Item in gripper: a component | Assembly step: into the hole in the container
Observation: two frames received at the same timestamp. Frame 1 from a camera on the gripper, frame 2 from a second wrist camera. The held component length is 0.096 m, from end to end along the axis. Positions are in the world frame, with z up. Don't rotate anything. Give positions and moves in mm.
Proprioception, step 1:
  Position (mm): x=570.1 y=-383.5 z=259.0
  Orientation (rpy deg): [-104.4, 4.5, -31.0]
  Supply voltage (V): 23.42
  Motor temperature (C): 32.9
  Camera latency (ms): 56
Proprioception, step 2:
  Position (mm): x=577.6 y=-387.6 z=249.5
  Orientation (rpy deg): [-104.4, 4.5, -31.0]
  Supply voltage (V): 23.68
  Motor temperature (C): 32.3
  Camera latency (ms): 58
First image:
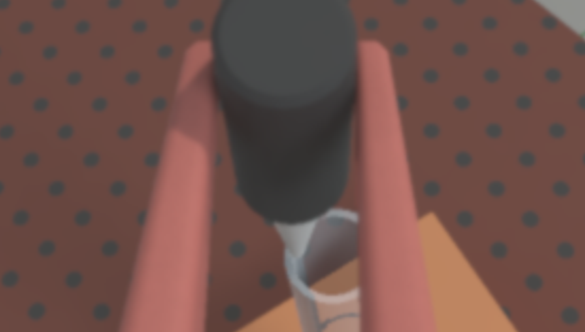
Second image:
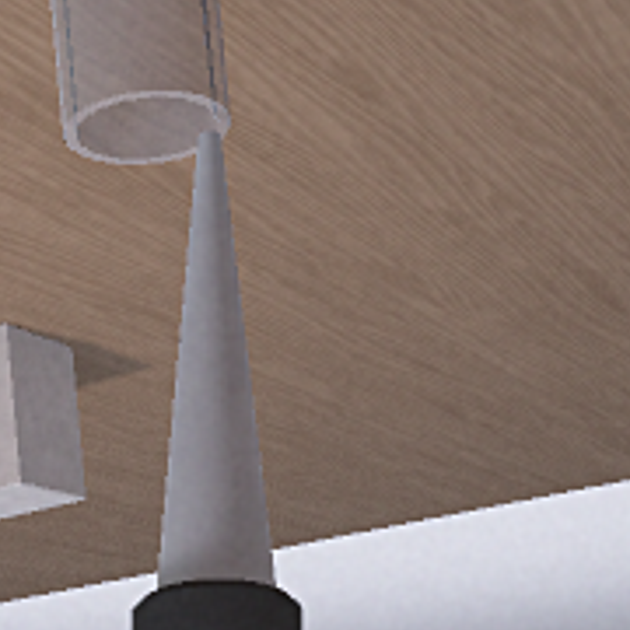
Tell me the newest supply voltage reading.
23.68 V

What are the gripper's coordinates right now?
x=577.6 y=-387.6 z=249.5
